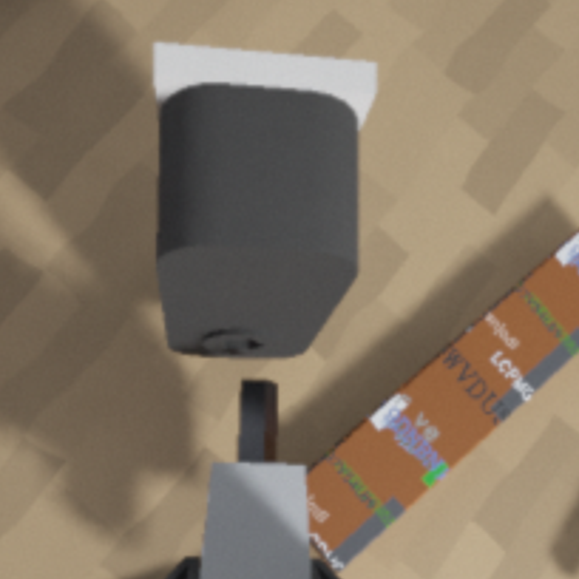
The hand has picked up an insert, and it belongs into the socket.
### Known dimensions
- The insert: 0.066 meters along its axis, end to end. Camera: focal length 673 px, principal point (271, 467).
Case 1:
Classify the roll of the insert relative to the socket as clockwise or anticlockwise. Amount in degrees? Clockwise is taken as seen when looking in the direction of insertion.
Unclear from this view: somewhere between 17° clockwise and 15° anticlockwise. A closer look or another angle would help.
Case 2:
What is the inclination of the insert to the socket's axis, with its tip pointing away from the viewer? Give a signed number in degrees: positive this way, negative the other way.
+2
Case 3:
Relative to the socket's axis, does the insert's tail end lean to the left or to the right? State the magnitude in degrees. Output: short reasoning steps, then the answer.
Tip at (257, 382)
30 mm back along its center line: (253, 521)
If it were straight, that would be at (255, 522)
The difference has a component of 2.4 px to the left
At about 4.73 px/mm, that's 2.4 / 4.73 = 0.5 mm
Its tail end leans asin(0.5 / 30) = 1° that way, so its tip points to the right
Answer: 1° left
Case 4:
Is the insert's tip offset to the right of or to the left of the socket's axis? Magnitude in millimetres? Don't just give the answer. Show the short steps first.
Tip at (257, 382), socket at (242, 345)
Gap along the axis ≈ 7.8 mm
Pushed straight in, it lands at (257, 347)
Its miss has a component of 15.2 px to the right
Scale that way ≈ 4.64 px/mm
Offset = 15.2 / 4.64 = 3.3 mm
Answer: 3.3 mm right
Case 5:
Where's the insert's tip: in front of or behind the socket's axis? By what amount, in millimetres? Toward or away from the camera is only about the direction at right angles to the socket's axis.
Hard to tell from this view: probably between 1.0 mm in front and 9.0 mm behind. A closer look or another angle would help.
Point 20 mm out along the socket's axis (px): (241, 437)
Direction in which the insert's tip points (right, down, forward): [0.03, -0.99, 0.11]
